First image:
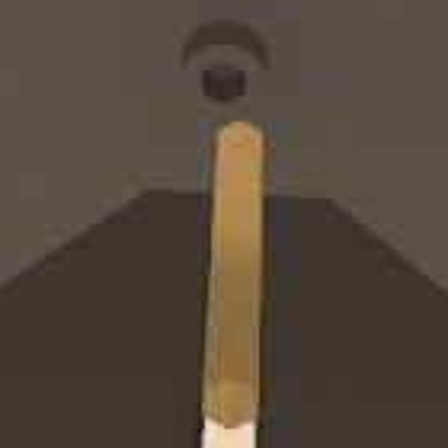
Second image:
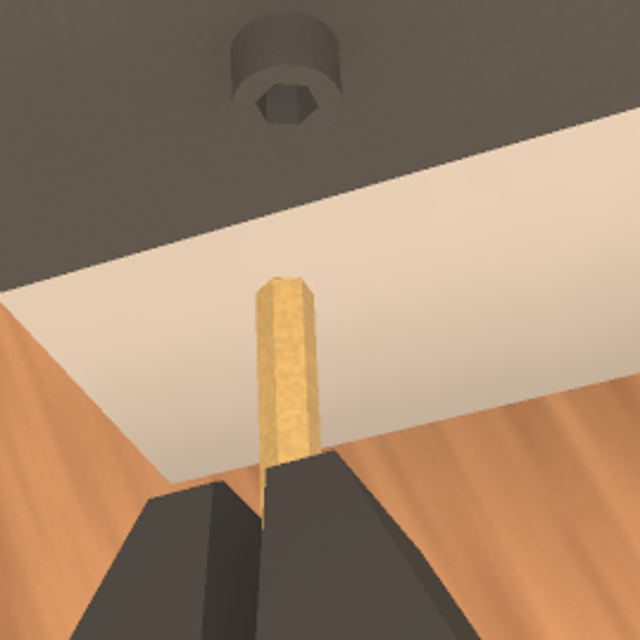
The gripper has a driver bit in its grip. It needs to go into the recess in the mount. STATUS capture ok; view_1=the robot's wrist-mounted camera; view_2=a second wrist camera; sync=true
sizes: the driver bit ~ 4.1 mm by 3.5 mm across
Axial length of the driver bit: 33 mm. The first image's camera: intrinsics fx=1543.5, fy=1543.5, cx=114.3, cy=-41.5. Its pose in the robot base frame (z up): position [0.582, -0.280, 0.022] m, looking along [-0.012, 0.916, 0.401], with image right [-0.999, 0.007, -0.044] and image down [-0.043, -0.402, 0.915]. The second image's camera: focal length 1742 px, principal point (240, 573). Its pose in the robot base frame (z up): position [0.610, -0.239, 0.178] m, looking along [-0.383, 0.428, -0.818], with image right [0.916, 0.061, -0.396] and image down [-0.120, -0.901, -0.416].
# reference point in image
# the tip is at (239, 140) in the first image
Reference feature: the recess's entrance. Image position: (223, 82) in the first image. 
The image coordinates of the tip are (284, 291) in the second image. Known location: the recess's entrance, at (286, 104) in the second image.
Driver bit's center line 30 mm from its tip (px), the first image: (231, 374)
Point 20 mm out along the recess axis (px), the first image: (216, 200)
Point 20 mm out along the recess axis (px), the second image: (296, 337)
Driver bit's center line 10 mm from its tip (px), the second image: (289, 414)
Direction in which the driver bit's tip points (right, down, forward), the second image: [-0.02, -0.89, 0.46]
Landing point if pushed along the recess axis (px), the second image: (278, 131)
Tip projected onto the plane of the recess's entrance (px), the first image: (242, 61)
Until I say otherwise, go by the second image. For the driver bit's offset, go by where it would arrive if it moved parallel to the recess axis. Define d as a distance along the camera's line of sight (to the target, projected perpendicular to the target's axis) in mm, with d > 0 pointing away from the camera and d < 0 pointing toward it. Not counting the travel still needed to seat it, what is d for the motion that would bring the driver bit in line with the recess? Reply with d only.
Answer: -2.8
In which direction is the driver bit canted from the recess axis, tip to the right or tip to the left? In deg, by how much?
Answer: 0 degrees
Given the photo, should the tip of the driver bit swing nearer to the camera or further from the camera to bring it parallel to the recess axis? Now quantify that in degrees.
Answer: 0 degrees
